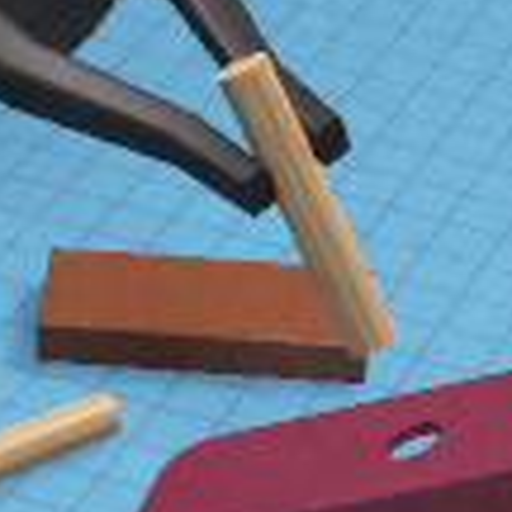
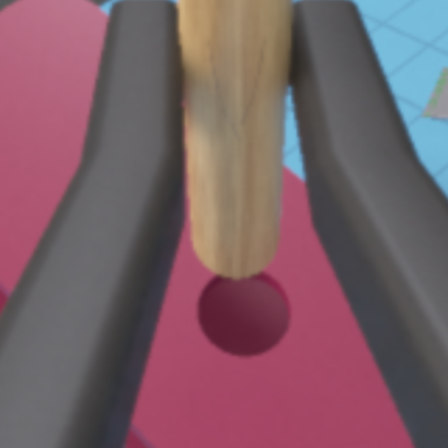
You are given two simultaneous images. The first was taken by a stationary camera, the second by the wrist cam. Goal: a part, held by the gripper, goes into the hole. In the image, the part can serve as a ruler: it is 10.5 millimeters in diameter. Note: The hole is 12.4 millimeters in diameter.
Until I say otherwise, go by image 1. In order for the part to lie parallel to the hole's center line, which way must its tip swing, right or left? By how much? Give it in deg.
left, 1°
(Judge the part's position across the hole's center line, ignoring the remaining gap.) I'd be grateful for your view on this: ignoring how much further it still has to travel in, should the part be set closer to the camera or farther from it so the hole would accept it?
closer
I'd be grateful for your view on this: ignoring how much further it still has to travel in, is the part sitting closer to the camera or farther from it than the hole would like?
farther
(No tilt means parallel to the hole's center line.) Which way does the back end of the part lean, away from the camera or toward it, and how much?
Away from the camera, 5 degrees.
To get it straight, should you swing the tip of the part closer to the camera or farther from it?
farther
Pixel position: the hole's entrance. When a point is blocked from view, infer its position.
(411, 440)
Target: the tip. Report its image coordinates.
(372, 343)
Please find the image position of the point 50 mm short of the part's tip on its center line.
(266, 118)
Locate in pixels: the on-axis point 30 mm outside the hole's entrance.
(356, 314)
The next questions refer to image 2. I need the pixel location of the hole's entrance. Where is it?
(243, 310)
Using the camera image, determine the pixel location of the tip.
(235, 235)
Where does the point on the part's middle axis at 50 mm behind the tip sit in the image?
(235, 12)
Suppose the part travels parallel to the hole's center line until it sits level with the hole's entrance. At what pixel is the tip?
(235, 319)
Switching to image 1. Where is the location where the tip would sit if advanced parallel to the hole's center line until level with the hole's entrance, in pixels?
(413, 435)
